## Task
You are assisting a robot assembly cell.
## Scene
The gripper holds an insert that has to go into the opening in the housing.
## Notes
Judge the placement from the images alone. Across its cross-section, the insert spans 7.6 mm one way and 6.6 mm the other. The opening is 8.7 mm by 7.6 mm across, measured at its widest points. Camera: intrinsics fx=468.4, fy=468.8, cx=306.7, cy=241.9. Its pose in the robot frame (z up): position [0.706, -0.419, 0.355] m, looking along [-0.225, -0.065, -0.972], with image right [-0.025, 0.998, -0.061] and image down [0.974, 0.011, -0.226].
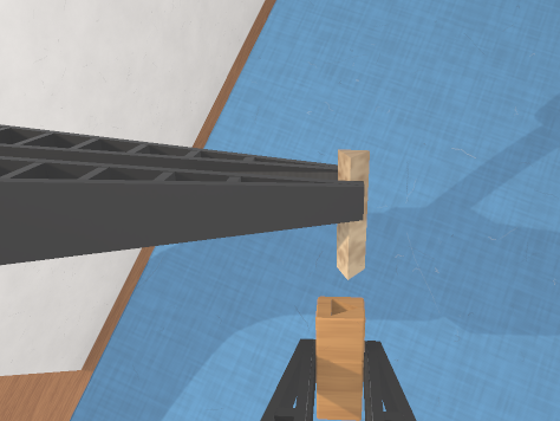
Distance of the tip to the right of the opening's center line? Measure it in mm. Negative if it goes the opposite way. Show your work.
Tip at (349, 271), opening at (340, 307)
Gap along the axis ≈ 10.3 mm
Pushed straight in, it lands at (348, 305)
Its miss has a component of 8.2 px to the right
Scale that way ≈ 3.67 px/mm
Offset = 8.2 / 3.67 = 2.2 mm
So: +2.2
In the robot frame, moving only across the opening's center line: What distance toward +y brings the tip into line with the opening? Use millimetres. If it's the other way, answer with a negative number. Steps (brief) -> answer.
Move to the right ≈ -2.2 mm, along [0.01, 1.00, 0.02]
Move further from the camera ≈ -1.2 mm, along [-0.60, 0.02, -0.80]
y: -2.2 × 1.0 + -1.2 × 0.02 = -2.2 mm
So: -2.2
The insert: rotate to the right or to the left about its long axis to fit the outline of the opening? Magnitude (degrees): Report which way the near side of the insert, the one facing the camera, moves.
left, 23 deg
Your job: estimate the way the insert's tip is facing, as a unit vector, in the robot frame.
[0.77, 0.00, -0.64]
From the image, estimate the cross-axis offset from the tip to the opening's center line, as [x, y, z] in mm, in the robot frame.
[0.7, -2.3, 1.0]
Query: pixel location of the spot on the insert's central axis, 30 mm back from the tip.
(352, 161)
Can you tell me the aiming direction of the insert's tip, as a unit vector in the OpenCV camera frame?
[0.02, 0.89, 0.45]
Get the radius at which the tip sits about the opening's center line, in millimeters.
2.6 mm
